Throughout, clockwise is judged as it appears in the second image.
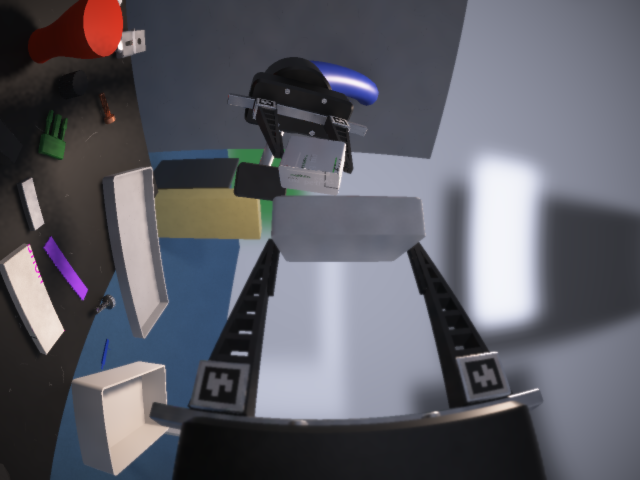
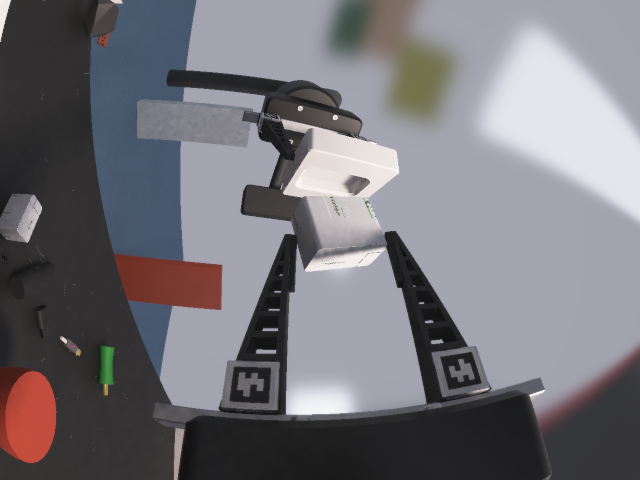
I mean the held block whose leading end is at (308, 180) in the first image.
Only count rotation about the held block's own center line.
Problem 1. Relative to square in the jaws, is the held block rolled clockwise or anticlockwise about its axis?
clockwise
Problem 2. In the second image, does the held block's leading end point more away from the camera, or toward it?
away
